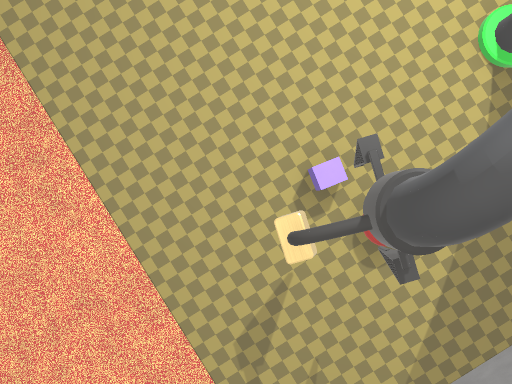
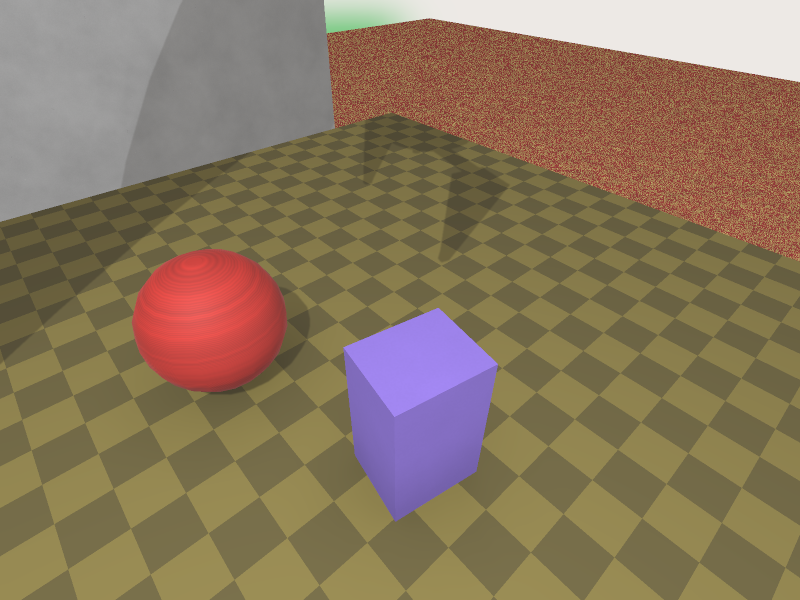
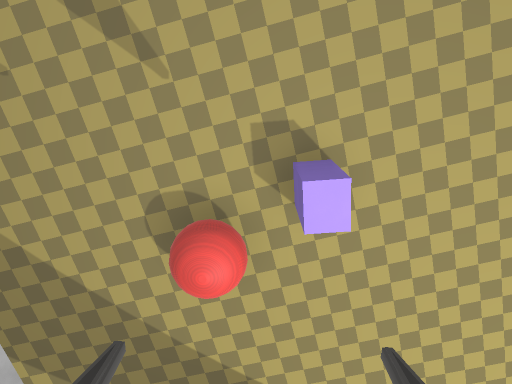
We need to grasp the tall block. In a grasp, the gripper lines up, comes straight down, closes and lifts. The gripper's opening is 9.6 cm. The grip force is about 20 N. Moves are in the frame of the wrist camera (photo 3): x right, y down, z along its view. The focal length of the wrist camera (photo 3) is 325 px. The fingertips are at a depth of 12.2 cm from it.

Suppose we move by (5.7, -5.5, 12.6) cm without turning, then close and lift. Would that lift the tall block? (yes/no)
yes

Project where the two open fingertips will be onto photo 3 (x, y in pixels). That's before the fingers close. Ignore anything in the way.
(266, 195) and (392, 198)

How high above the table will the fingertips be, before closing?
5.1 cm

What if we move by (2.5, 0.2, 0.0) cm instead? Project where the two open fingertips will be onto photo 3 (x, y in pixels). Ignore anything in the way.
(192, 350) and (447, 356)

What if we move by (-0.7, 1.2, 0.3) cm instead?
(111, 372) and (361, 378)

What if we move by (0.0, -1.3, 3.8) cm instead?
(156, 284) and (351, 288)

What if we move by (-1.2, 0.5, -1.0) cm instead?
(80, 374) and (357, 381)

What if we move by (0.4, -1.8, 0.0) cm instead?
(137, 297) and (392, 303)
